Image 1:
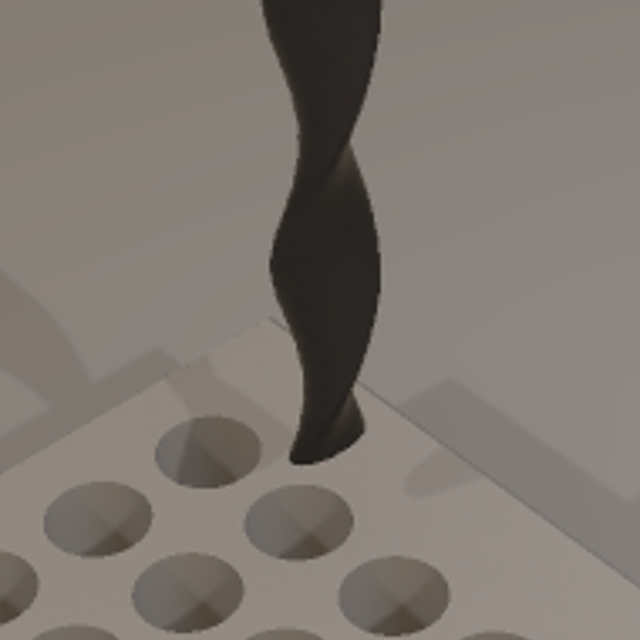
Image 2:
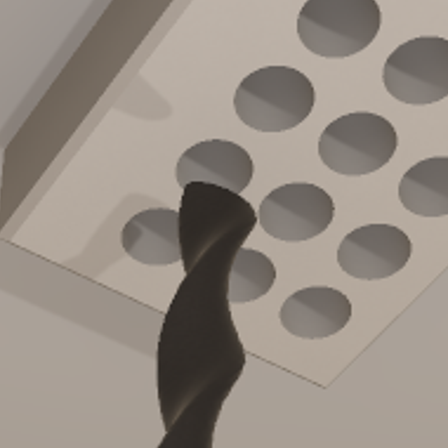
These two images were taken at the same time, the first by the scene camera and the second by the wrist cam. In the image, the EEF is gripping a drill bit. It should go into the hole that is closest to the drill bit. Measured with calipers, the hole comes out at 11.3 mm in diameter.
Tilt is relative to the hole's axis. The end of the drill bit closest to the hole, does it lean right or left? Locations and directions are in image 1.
It leans left.
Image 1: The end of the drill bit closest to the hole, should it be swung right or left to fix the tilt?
It should be swung right.
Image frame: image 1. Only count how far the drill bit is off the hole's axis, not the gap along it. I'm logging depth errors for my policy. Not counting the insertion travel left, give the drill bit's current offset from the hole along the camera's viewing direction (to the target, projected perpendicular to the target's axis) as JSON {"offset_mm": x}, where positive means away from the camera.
{"offset_mm": -1.1}
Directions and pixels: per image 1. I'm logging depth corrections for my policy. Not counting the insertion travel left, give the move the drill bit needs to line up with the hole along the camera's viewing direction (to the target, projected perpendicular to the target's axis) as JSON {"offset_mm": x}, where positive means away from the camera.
{"offset_mm": 1.1}
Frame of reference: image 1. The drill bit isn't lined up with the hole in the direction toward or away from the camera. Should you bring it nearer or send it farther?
Farther
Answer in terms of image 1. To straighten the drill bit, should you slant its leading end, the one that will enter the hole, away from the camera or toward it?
away
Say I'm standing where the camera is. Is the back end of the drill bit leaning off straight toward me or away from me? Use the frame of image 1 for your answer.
Away
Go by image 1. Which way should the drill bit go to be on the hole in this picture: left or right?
left
